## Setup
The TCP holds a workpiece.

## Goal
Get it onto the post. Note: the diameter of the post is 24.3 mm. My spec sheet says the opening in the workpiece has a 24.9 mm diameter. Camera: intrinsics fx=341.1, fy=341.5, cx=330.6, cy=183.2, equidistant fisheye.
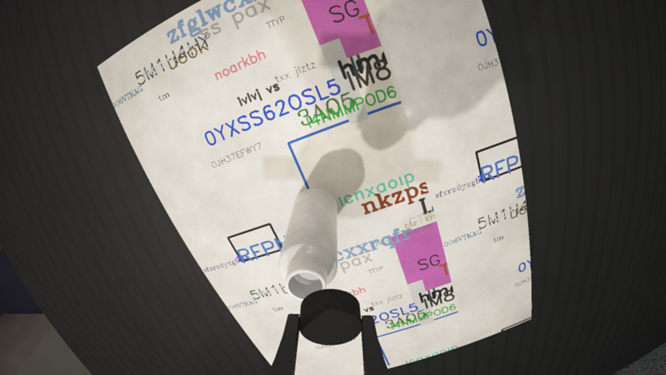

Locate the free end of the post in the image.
(305, 286)
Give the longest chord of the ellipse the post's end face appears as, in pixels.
41
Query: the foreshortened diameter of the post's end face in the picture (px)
31
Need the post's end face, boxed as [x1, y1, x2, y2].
[285, 270, 325, 301]
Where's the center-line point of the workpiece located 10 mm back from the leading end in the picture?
(330, 324)
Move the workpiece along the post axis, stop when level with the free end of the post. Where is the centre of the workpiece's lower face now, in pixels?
(331, 268)
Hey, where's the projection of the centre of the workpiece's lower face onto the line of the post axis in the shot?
(300, 326)
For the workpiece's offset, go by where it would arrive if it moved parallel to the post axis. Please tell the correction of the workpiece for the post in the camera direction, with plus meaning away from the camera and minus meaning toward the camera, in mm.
+14 mm
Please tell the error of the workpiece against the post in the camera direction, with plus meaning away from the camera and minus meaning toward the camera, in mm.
-14 mm
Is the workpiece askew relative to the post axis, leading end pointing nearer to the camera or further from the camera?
nearer
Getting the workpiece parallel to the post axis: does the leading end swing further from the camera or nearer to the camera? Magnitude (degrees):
7° further
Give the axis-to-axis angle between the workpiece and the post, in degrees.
8
